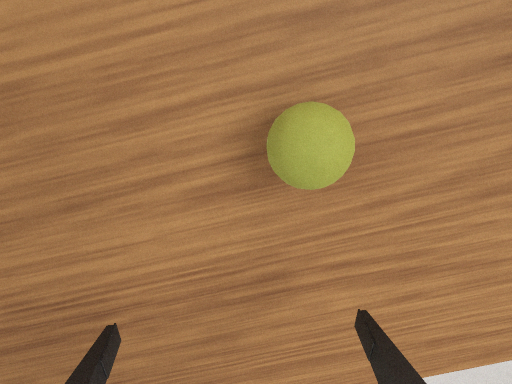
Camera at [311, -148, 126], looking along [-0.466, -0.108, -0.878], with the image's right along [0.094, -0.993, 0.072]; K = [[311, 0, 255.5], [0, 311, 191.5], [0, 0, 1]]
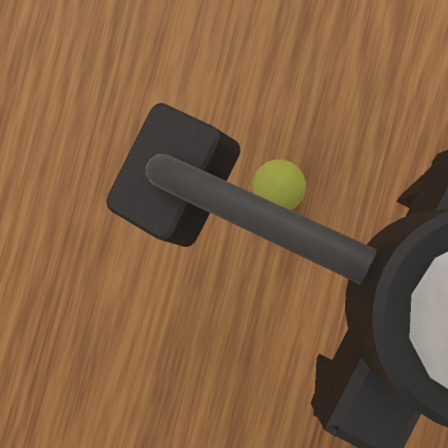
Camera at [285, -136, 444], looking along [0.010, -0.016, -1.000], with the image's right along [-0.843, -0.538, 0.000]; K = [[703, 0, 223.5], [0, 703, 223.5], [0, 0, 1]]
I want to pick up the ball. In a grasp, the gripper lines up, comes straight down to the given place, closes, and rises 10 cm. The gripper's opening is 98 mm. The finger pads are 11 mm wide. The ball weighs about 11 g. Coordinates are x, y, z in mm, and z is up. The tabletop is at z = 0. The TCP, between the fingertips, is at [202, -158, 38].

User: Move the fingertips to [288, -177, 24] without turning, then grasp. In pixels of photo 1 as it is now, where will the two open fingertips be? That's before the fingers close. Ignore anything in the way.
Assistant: [164, 113] and [455, 108]

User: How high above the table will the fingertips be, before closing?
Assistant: 24 mm

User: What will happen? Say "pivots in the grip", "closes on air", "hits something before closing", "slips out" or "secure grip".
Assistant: slips out

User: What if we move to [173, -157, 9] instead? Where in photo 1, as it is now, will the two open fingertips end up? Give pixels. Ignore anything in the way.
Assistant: [140, 321] and [322, 311]

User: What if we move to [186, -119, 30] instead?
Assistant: [34, 341] and [258, 328]

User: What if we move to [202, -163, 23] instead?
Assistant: [141, 302] and [354, 290]

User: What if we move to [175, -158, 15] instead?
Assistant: [139, 328] and [327, 317]
